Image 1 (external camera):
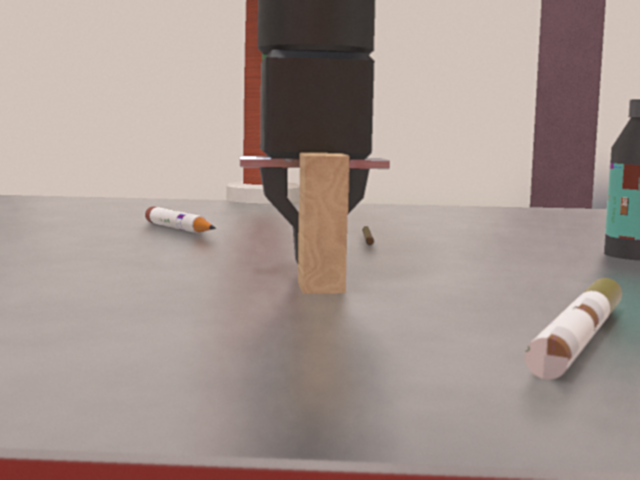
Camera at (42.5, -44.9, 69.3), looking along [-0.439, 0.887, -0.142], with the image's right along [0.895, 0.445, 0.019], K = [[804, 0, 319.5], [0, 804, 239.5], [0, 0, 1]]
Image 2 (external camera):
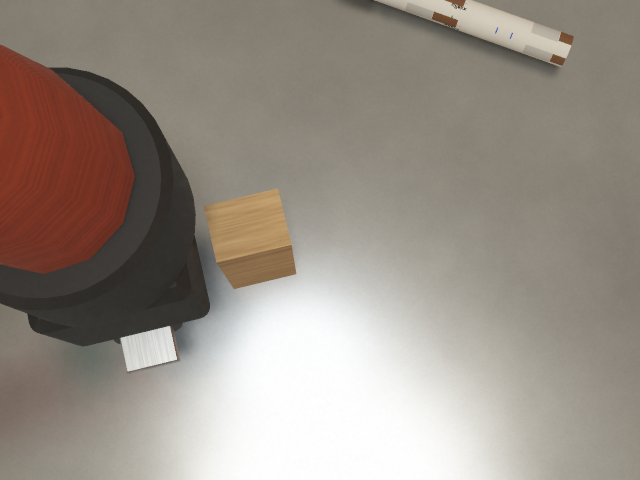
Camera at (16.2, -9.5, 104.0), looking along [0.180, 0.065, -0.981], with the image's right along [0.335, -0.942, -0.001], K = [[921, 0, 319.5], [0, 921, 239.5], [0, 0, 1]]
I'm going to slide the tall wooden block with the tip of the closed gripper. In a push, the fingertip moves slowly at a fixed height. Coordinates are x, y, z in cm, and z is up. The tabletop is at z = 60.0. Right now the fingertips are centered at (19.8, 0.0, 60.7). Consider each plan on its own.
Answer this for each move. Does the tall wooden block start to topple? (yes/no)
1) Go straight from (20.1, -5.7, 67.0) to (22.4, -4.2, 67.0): yes
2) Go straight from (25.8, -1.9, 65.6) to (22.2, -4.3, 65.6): yes
